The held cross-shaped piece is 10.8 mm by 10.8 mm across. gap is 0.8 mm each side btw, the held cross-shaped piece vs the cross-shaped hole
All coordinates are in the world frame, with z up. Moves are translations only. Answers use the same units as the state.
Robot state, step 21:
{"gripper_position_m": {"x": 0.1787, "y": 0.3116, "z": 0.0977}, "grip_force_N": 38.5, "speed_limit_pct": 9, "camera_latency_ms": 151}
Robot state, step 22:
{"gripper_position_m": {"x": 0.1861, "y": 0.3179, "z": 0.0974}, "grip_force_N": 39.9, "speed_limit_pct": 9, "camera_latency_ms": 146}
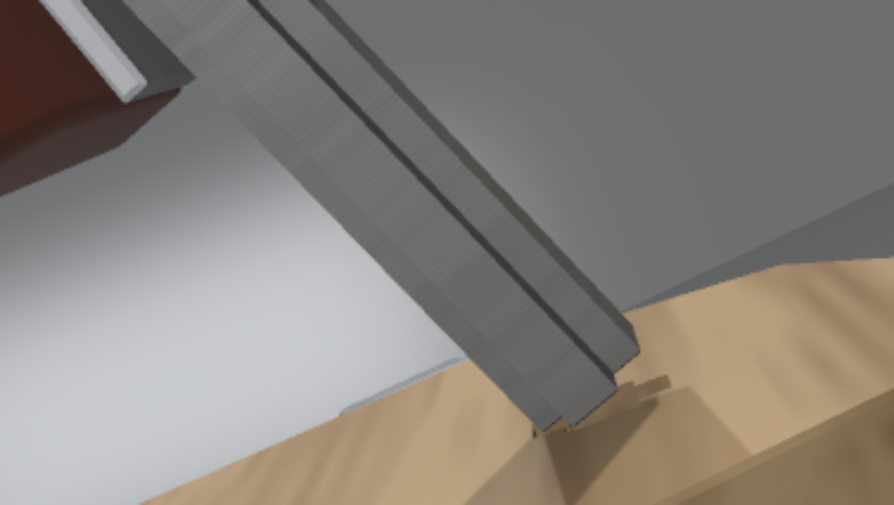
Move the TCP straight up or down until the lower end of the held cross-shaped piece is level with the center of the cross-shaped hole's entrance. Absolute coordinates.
{"x": 0.1861, "y": 0.3179, "z": 0.0949}
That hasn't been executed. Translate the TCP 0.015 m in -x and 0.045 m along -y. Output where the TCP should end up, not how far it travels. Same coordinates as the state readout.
{"x": 0.1711, "y": 0.2729, "z": 0.0974}
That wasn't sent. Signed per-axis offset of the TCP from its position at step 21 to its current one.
{"x": 0.0074, "y": 0.0063, "z": -0.0003}
